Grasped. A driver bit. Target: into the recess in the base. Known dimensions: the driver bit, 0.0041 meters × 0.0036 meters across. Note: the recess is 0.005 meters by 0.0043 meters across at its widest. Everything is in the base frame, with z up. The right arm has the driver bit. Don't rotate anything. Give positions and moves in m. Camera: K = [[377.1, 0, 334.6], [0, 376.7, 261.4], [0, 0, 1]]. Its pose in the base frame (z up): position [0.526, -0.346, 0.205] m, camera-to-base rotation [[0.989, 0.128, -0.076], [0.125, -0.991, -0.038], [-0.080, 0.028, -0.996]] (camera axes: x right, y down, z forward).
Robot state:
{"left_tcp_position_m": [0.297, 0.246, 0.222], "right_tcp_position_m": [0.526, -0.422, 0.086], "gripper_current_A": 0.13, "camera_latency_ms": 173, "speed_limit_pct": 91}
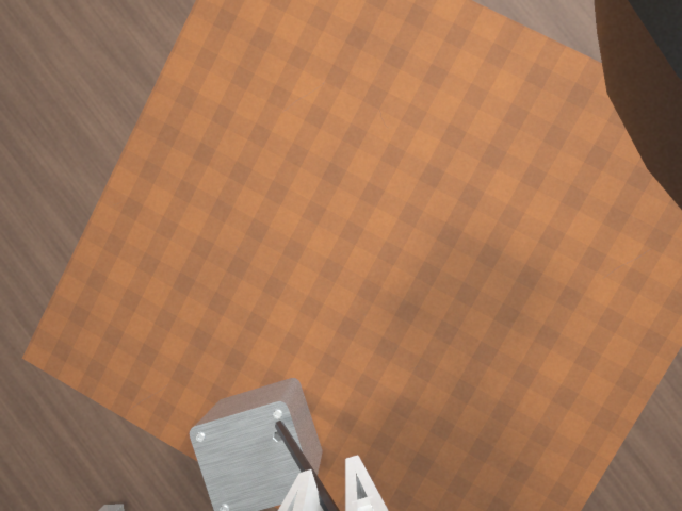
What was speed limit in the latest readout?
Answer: 91%
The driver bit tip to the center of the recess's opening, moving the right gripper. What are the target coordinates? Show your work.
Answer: Now at [0.526, -0.422, 0.086]
Move by [-0.001, -0.011, -0.010]
x: 0.526 - 0.001 = 0.525
y: -0.422 - 0.011 = -0.433
z: 0.086 - 0.010 = 0.076
Final answer: [0.525, -0.433, 0.076]
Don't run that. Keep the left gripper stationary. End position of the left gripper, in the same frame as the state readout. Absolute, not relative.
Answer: [0.297, 0.246, 0.222]
